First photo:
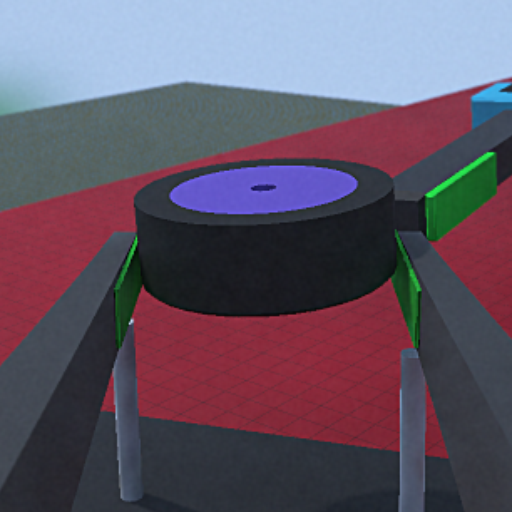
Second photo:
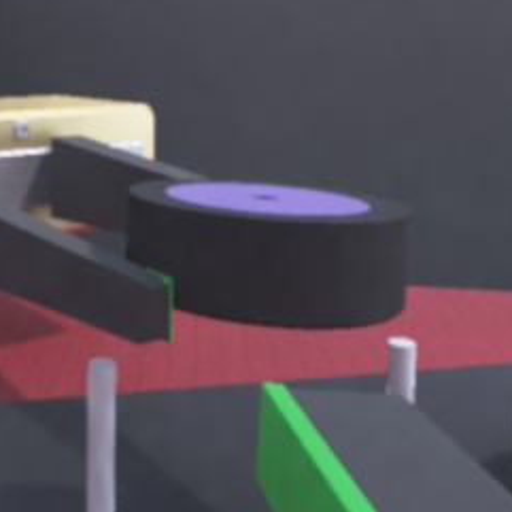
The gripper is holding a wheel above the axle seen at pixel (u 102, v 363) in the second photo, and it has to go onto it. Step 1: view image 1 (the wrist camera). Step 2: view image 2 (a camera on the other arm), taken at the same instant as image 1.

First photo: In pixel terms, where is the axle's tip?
(413, 353)
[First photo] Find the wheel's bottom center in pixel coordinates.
(269, 271)
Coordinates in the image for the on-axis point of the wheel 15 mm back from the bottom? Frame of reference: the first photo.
(263, 193)
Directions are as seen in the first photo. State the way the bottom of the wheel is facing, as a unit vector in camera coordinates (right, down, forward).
[0.07, 0.97, 0.24]
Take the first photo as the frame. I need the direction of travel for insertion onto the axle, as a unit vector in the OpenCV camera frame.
[0.02, 0.97, 0.23]
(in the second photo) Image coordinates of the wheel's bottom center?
(259, 289)
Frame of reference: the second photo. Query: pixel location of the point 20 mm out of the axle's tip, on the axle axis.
(103, 246)
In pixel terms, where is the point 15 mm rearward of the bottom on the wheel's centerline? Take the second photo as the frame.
(264, 203)
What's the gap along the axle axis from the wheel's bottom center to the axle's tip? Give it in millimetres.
12 mm
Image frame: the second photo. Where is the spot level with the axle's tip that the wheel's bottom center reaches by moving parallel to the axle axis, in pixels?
(257, 357)
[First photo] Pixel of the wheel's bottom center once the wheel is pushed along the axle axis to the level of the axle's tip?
(270, 332)
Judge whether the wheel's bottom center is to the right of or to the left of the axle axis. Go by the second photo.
right
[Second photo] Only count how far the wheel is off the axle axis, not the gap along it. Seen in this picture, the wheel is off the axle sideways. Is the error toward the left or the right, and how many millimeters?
Toward the right, 26 mm
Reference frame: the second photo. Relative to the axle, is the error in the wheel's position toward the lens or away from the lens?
Away from the lens
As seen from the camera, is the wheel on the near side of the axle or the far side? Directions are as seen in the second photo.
far
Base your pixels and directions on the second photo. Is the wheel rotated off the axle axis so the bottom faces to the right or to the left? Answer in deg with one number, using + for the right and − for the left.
-2
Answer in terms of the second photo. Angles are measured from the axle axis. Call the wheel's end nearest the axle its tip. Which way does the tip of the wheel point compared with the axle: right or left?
Left
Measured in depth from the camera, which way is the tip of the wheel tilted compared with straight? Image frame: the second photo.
Toward the camera
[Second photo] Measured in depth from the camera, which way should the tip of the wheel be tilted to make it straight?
Away from the camera
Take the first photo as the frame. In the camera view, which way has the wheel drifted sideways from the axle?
To the left
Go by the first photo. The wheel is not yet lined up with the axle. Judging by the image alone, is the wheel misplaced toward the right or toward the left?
Toward the left
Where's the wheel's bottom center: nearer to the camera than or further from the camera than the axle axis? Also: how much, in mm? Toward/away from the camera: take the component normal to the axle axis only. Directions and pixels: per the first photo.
further, 9 mm
